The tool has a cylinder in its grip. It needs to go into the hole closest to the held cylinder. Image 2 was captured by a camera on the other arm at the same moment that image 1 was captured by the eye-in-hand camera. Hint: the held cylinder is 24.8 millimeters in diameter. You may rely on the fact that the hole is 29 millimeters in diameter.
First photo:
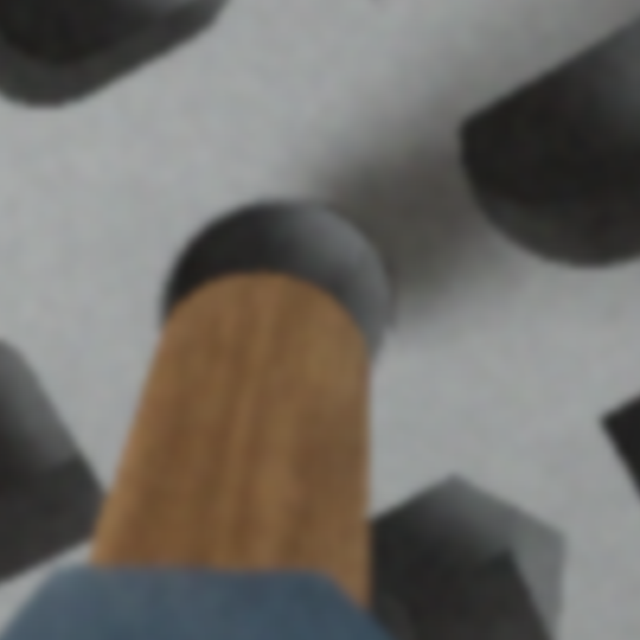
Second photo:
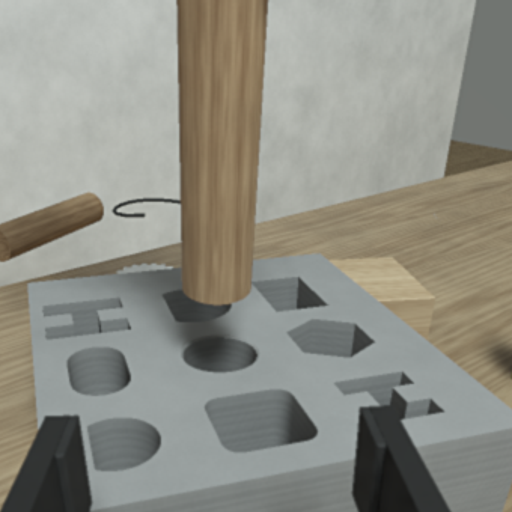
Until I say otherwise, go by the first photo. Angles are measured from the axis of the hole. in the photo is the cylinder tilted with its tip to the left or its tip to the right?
right
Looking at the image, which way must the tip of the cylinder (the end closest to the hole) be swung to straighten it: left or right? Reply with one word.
left
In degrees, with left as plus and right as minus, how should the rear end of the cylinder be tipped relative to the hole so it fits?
-6°
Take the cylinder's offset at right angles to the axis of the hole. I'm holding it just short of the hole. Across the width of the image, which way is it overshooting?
To the left.
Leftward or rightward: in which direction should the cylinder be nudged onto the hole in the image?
Rightward
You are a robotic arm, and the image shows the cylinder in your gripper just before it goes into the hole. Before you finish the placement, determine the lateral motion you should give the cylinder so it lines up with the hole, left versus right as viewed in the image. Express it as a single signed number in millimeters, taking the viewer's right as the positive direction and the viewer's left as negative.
+3.5 mm
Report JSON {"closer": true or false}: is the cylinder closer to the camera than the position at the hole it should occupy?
{"closer": true}
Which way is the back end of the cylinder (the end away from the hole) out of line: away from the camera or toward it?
Away from the camera
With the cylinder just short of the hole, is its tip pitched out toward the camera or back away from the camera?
Out toward the camera
